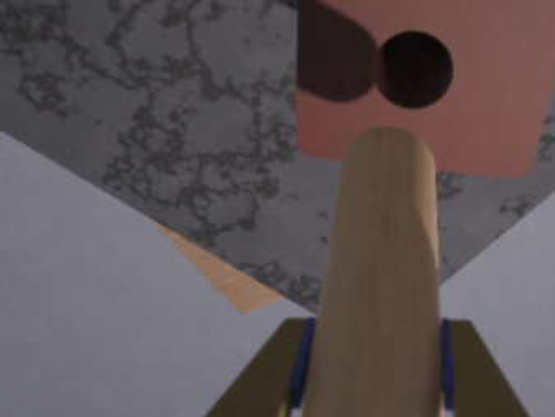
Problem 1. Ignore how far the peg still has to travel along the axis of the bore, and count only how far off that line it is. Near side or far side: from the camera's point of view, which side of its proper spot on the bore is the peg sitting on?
Far side
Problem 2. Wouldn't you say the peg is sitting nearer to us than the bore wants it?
No
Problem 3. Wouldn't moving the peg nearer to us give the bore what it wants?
Yes
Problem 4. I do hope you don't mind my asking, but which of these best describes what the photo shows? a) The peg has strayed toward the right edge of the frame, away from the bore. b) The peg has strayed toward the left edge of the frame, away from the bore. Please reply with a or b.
b
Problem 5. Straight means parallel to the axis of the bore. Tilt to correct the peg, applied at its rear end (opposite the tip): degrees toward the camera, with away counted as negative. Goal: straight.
3°
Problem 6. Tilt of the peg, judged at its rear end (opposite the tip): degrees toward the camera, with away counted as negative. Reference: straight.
-3°
